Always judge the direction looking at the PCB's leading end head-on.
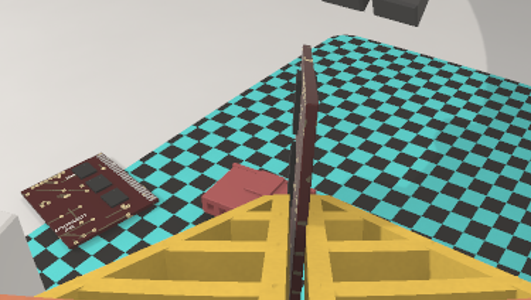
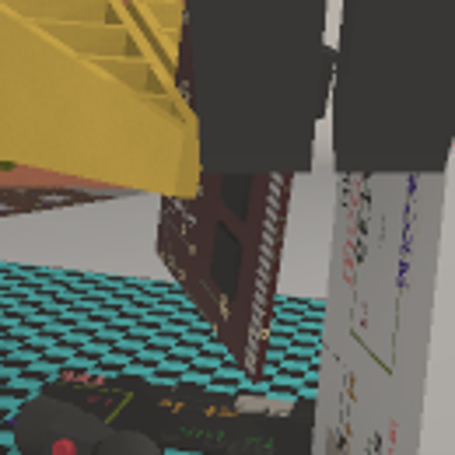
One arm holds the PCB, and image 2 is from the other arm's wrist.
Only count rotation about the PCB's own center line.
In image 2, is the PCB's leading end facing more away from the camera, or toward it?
toward

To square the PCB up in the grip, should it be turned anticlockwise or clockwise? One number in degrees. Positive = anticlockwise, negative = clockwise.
-4

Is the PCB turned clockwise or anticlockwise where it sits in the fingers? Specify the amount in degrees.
anticlockwise, 4°
